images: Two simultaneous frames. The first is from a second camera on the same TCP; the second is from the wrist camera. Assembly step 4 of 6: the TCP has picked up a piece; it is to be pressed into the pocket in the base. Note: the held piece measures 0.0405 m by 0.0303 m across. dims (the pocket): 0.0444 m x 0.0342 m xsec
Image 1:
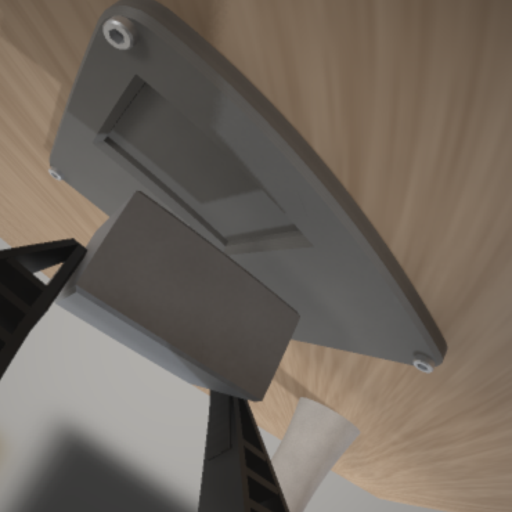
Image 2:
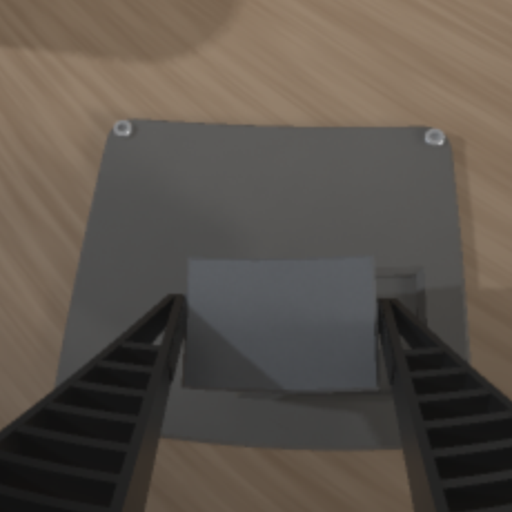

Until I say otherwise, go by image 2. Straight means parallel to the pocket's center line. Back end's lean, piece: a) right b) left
b

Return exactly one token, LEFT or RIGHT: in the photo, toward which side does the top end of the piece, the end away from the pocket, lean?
LEFT

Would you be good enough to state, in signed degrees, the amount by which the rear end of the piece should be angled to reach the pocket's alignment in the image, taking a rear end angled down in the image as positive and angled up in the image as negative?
-6°

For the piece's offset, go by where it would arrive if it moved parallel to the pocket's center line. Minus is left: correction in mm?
11 mm

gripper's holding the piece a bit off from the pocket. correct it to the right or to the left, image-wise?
to the right

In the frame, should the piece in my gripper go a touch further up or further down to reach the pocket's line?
up

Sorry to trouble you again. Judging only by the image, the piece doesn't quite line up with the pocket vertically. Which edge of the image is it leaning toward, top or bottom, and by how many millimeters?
Bottom, 3 mm

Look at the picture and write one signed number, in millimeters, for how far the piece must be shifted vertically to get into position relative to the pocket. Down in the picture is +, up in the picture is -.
-3 mm

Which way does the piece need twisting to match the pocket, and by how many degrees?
Clockwise, 2°

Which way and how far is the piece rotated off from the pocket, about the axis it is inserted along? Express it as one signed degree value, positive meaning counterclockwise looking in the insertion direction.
+2°
